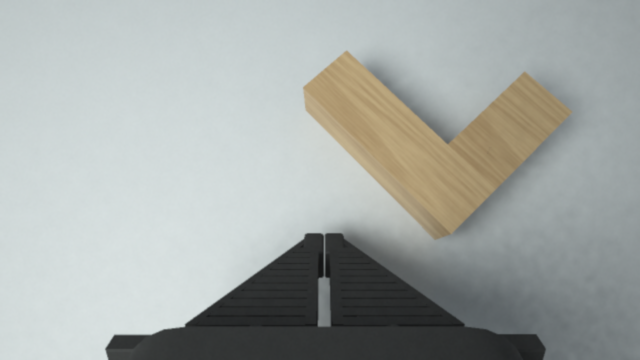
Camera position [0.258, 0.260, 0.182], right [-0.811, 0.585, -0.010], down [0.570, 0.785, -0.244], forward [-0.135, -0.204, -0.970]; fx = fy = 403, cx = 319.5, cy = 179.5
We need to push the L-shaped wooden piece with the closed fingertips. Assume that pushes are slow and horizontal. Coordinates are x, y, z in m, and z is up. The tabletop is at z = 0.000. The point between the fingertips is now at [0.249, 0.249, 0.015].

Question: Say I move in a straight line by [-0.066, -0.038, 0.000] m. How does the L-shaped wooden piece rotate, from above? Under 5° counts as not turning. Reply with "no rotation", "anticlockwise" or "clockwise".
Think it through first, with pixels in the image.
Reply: The push goes from [324, 245] to [392, 89].
In the image, it goes mostly up.
The center of mass is at [430, 143].
The push's line passes left of the center of mass.
Pushing up, left of the center of mass, turns it clockwise.
Answer: clockwise
